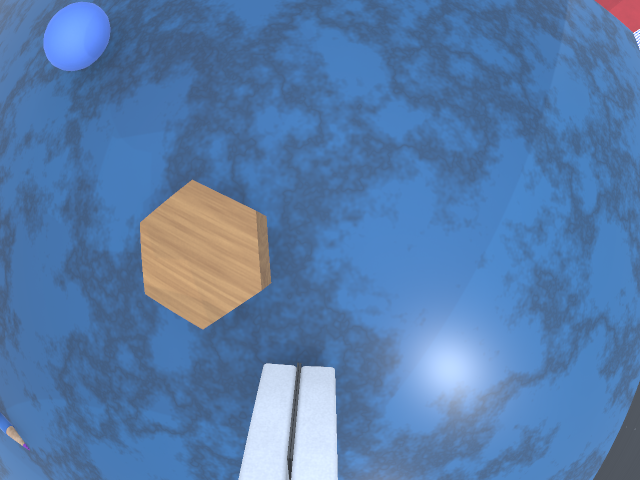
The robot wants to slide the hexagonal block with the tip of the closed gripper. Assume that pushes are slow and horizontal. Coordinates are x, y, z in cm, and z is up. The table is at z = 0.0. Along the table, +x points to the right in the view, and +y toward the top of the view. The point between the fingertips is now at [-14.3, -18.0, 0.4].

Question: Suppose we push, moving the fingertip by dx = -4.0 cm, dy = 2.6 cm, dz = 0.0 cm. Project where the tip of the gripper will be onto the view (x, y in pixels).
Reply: [196, 310]

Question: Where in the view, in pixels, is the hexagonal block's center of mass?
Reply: [205, 254]

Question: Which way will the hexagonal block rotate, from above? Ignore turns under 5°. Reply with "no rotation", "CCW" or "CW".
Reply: CW
